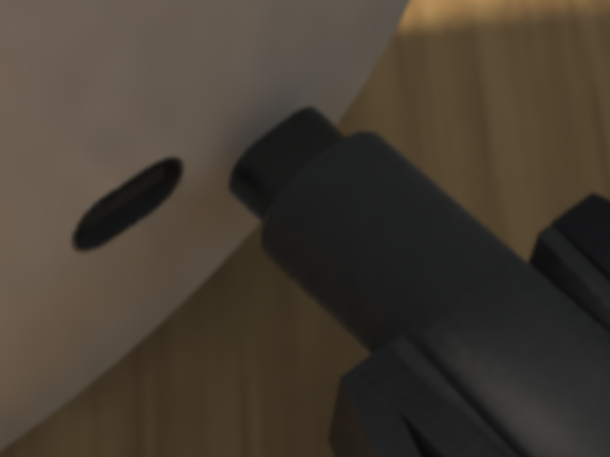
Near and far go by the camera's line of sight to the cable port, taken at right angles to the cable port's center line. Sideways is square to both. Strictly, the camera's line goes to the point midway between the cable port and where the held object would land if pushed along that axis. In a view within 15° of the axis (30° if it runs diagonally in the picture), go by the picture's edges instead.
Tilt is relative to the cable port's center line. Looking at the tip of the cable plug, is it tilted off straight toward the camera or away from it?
Away

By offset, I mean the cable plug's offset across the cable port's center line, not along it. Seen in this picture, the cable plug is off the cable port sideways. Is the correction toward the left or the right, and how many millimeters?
Toward the left, 13.1 mm

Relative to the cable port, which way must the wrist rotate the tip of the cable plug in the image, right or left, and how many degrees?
Right, 4 degrees

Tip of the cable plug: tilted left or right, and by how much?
Left by 4°

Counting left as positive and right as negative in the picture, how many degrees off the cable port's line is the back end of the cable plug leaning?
-4°

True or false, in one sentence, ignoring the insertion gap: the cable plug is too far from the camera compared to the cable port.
True, it is too far from the camera.
